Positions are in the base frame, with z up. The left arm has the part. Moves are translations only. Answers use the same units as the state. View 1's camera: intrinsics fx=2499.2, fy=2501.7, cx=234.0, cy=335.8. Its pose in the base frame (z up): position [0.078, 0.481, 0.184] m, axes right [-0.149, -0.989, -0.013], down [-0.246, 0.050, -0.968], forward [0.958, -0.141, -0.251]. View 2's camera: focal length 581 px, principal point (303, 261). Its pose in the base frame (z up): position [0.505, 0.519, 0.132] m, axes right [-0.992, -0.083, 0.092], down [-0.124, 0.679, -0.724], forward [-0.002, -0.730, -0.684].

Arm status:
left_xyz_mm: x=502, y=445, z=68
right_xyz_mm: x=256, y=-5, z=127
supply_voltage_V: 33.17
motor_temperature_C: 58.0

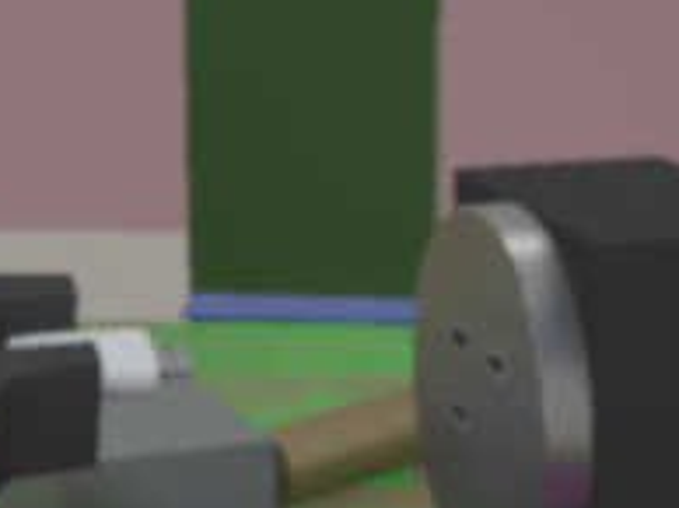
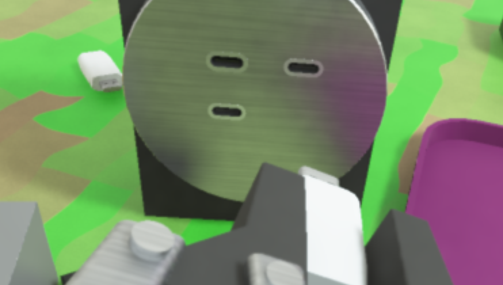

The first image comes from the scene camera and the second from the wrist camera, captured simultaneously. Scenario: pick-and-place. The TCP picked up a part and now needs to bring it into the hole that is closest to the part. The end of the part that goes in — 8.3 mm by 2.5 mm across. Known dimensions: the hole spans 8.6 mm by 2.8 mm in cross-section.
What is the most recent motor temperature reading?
58.0 C
